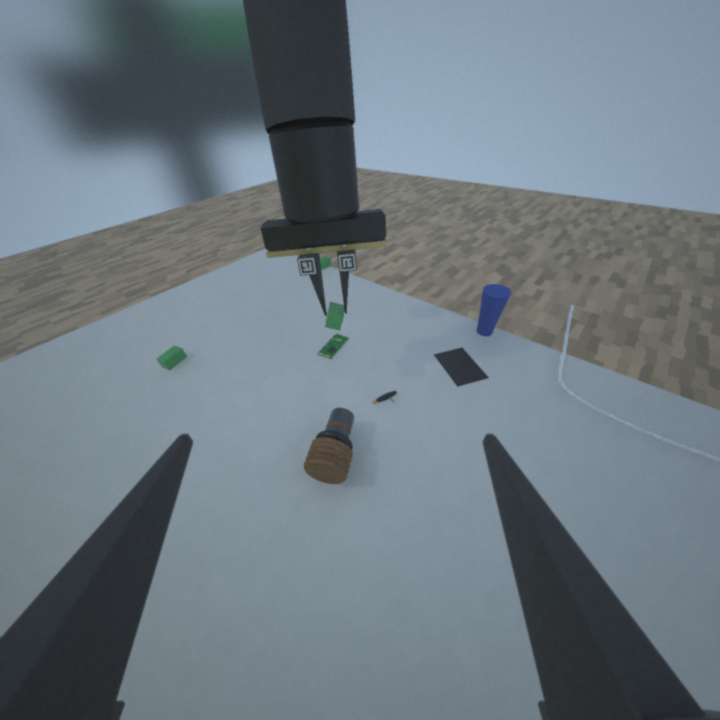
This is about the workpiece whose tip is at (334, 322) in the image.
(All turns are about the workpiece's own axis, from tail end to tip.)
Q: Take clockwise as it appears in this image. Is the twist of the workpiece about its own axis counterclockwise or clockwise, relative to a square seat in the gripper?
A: Clockwise
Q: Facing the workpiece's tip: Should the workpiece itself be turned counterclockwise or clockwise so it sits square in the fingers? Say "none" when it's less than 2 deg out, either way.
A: Counterclockwise
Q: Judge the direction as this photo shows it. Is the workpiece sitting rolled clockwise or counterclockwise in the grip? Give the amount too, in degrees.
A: Clockwise, 21 deg
